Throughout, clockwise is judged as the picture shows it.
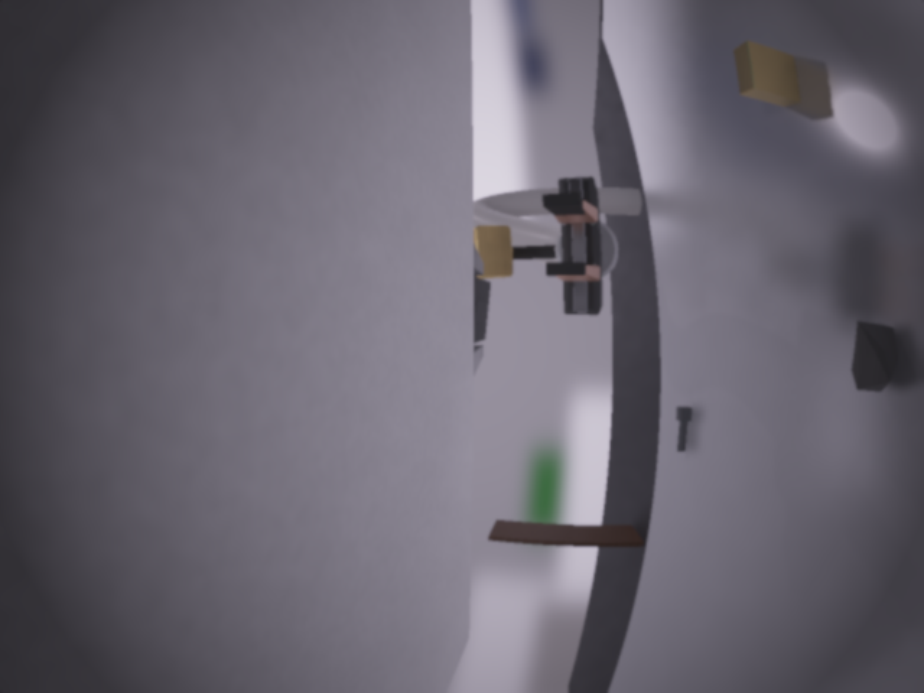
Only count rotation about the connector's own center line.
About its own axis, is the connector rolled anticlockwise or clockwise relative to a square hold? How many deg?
clockwise, 6 deg
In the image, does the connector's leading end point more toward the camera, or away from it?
away
